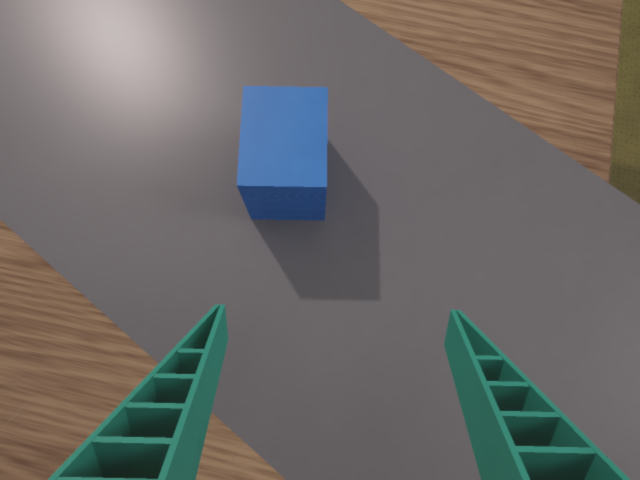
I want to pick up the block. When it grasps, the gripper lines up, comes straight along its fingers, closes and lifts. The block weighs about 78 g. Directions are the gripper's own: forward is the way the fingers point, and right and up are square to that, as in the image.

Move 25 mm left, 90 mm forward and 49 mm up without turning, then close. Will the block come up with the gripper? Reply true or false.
true

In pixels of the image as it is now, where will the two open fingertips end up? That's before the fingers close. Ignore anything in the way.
[198, 112] and [365, 116]

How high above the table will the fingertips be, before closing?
40 mm
